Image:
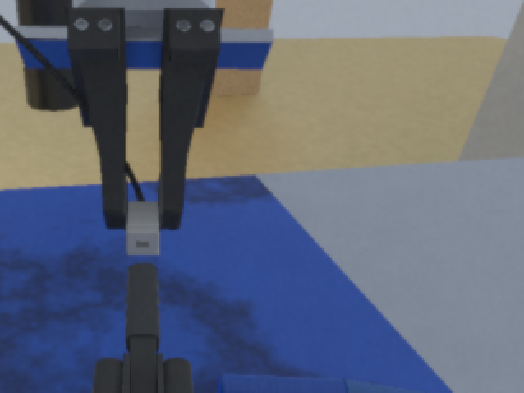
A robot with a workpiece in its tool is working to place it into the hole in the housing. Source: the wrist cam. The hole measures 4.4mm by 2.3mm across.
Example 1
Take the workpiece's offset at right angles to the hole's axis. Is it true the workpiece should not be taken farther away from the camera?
Yes
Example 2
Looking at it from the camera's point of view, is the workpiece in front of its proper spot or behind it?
behind
